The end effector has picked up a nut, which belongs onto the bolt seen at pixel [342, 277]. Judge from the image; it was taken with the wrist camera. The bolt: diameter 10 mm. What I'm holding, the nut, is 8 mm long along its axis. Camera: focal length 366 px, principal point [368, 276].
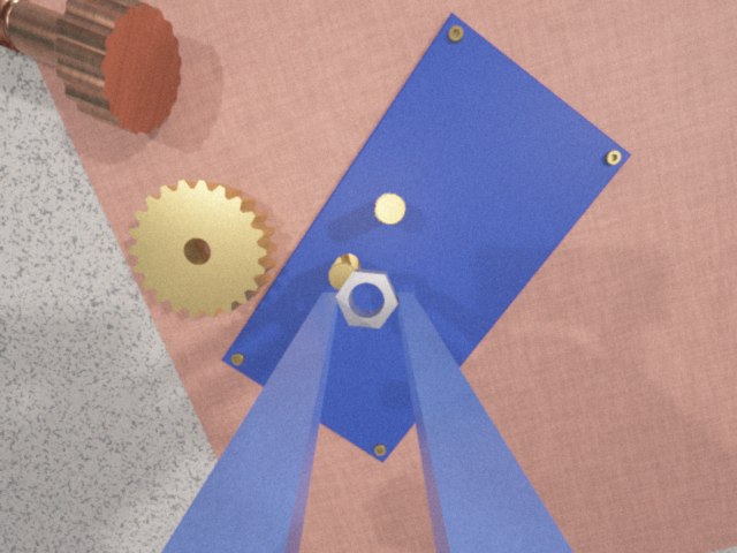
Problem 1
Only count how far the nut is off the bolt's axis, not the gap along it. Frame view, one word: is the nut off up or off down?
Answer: down
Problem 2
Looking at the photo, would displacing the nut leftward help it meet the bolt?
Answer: Yes
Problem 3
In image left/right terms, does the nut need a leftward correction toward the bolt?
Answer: Yes
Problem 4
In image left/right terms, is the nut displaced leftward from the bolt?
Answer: No
